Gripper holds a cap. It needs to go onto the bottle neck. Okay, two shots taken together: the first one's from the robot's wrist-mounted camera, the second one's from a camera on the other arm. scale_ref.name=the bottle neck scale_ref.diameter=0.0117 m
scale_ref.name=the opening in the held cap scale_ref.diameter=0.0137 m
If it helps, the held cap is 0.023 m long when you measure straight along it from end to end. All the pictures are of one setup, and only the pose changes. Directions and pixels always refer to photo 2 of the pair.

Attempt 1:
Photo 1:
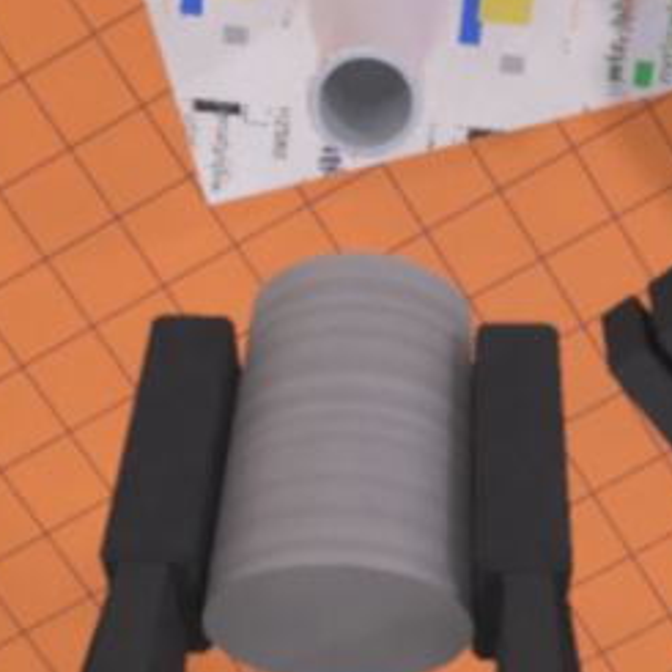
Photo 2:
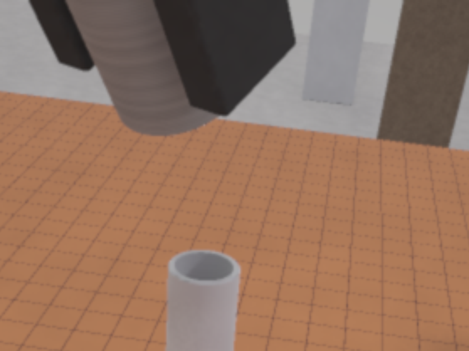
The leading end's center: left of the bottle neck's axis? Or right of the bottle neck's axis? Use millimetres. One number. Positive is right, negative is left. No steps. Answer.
-4.4
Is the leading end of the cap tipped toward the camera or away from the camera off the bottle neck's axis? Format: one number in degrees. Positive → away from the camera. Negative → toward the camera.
20
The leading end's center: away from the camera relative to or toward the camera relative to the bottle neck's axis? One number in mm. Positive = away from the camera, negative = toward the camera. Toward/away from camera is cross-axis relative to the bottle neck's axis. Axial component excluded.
-6.5
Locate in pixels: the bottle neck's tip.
[204, 266]

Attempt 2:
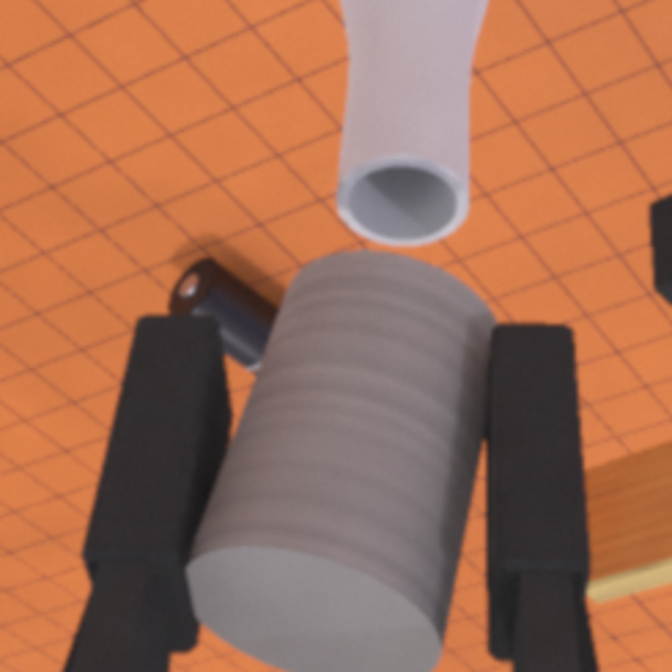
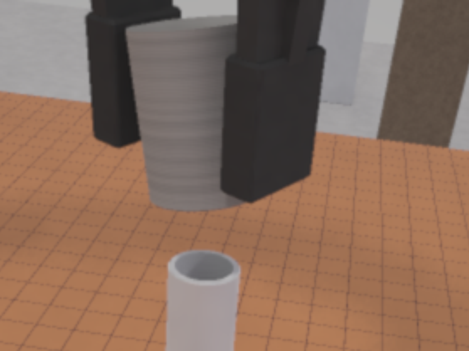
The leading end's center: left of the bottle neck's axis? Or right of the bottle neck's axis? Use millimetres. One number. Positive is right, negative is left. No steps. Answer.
0.0
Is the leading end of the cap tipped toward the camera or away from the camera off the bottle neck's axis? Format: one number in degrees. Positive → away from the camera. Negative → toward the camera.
-7
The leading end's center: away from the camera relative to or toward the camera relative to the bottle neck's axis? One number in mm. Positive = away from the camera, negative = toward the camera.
0.2
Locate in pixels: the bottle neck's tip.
[204, 266]

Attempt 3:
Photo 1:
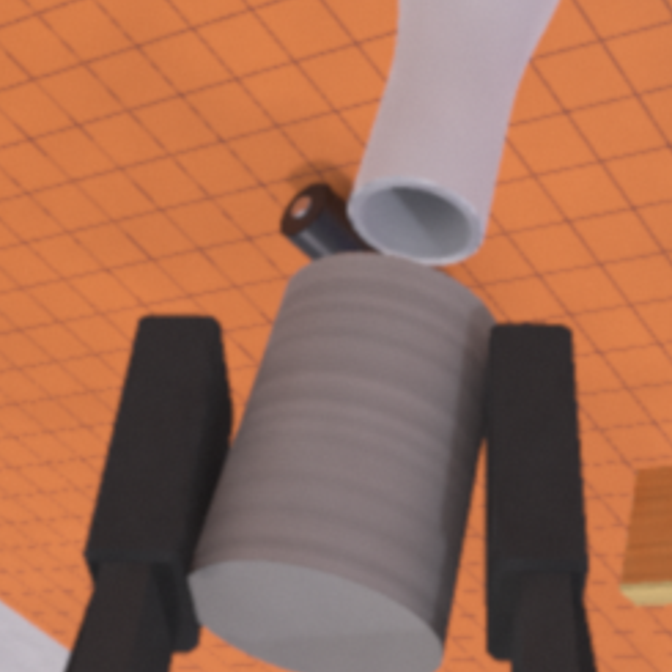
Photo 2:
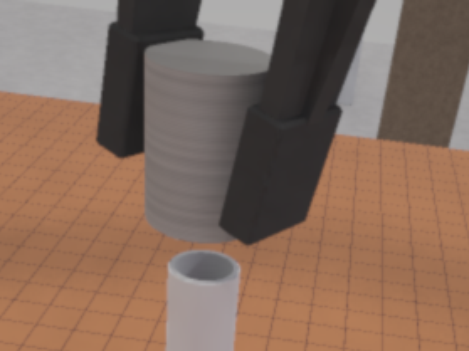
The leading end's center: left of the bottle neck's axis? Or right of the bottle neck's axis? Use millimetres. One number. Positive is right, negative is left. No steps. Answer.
-0.6
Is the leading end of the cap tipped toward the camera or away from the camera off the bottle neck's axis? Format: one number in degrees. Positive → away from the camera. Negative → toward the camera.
0
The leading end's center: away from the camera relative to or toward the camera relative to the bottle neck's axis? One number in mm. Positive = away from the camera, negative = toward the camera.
-0.7
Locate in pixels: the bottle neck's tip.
[204, 266]

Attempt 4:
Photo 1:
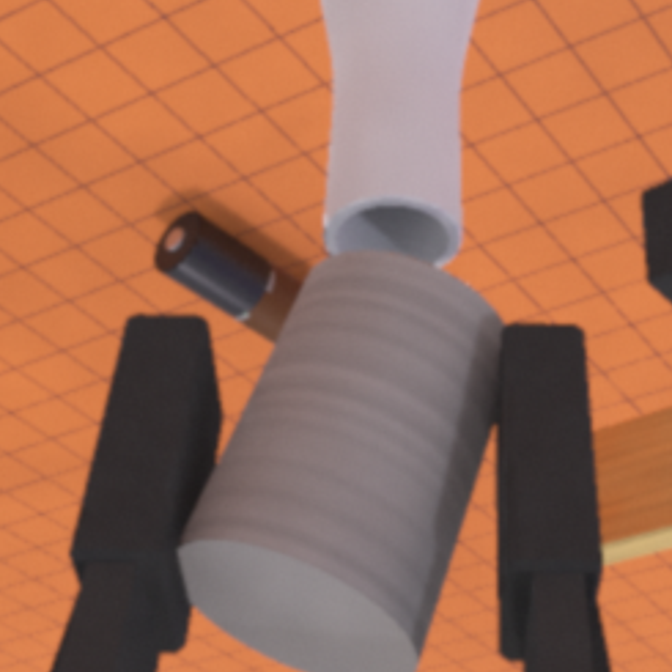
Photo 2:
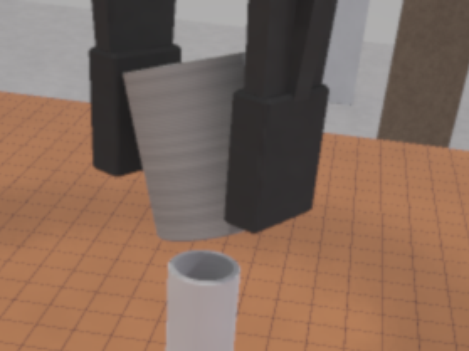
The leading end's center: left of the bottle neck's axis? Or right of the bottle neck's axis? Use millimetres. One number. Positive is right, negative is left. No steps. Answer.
1.1
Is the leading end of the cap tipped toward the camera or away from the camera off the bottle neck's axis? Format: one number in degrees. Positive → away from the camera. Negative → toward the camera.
-13
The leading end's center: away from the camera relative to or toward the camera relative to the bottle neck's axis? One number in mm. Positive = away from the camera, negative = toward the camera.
-1.1
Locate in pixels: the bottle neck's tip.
[204, 266]
